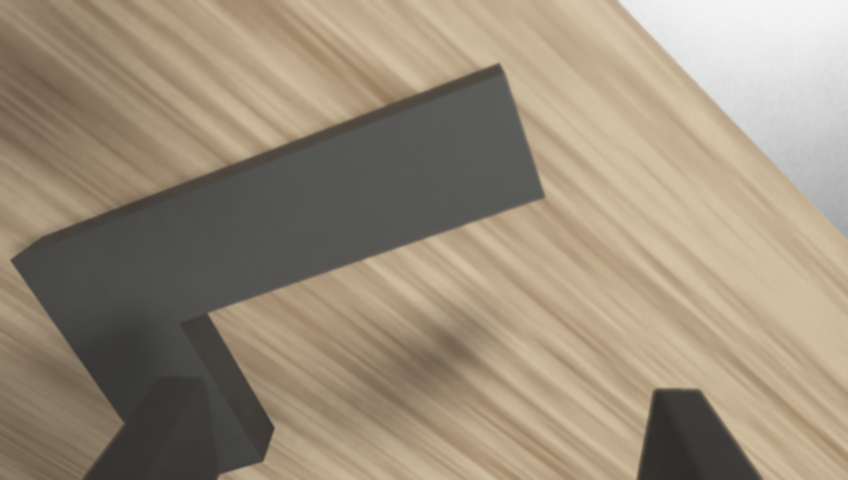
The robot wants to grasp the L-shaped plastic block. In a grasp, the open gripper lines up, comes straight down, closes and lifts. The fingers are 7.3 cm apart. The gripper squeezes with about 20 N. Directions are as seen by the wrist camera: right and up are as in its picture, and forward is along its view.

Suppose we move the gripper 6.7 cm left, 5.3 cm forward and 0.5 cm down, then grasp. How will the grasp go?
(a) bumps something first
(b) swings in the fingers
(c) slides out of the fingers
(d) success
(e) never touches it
d

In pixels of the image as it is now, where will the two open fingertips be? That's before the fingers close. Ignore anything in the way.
(15, 386) and (305, 393)

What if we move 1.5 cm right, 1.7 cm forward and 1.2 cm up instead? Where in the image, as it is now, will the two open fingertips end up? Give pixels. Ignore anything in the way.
(318, 342) and (691, 350)

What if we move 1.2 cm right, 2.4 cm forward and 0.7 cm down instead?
(309, 430) and (665, 438)

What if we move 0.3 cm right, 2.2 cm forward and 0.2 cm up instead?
(262, 390) and (621, 398)

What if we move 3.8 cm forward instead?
(267, 381) and (587, 388)
